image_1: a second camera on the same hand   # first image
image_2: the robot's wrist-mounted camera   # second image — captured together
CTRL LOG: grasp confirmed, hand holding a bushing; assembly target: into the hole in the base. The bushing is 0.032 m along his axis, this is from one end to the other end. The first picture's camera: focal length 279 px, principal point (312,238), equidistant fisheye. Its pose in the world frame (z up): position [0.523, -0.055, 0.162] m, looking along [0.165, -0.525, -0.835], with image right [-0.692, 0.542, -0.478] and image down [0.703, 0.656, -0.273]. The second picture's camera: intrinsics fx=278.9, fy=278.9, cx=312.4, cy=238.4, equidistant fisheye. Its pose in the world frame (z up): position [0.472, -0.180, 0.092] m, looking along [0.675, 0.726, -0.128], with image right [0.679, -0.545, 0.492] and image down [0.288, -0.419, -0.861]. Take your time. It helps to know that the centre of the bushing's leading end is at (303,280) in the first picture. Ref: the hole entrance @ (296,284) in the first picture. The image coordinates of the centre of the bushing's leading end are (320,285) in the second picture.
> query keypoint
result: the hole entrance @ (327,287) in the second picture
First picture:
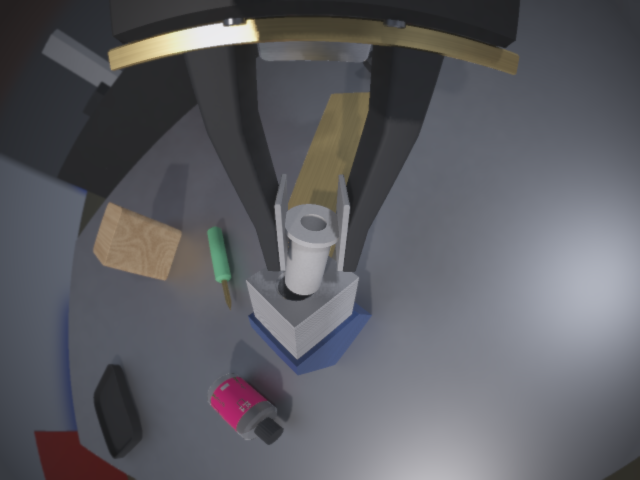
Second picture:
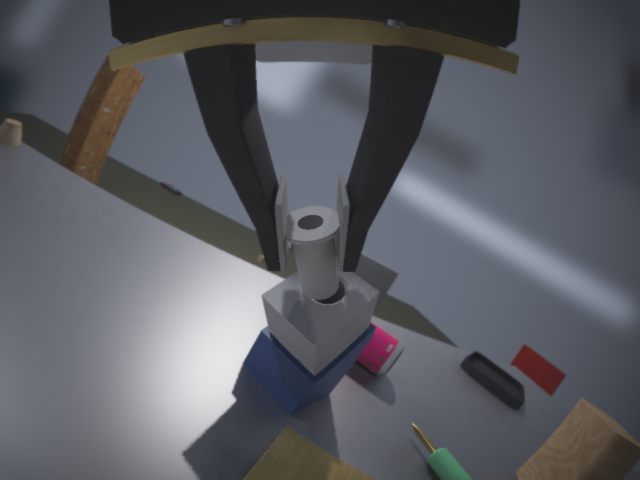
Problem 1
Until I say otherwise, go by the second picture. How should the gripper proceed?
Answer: Swing the bushing's tail end 8 degrees to the right and 2 degrees toward the viewer, pivoting on its tip. Move the bushing 2.9 mm to the right and 0.8 mm away from the viewer. Then guide it straight in.
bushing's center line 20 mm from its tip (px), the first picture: (309,246)
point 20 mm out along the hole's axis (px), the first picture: (294,249)
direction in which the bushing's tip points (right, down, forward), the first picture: [-0.14, 0.72, 0.68]
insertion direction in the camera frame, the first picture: [-0.01, 0.76, 0.65]
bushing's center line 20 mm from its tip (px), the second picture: (314,248)
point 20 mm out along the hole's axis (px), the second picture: (329,253)
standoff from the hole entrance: 2.2 mm
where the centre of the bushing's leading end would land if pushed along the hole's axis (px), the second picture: (320,288)
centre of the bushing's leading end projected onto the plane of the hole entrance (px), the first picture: (303,283)
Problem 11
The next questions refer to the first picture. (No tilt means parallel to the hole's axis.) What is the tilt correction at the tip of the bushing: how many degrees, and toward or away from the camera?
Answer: 3° toward the camera
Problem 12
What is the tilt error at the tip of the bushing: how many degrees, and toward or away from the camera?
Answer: 3° away from the camera
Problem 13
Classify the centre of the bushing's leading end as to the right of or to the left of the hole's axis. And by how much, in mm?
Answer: 3.0 mm right
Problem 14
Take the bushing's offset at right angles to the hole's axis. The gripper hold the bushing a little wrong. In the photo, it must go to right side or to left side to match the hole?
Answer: Left side
